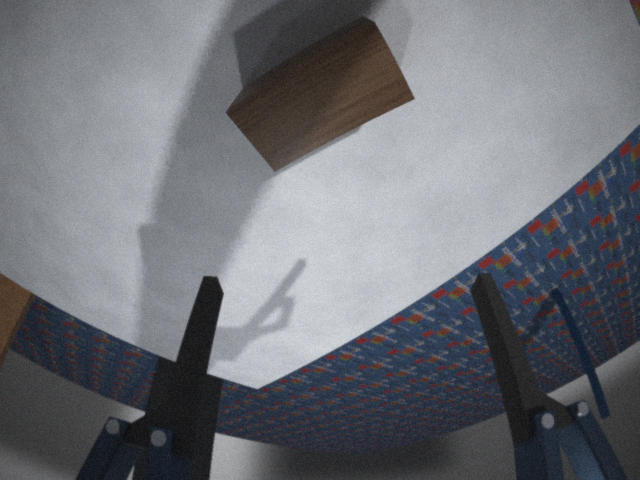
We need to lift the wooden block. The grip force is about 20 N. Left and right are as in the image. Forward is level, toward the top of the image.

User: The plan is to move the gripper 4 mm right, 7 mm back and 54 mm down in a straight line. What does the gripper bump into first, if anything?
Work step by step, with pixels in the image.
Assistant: Path of the gripper's tip: (351, 286) to (351, 206)
Height above the table: 135 mm to 81 mm
Nothing is in the way.
Answer: Nothing
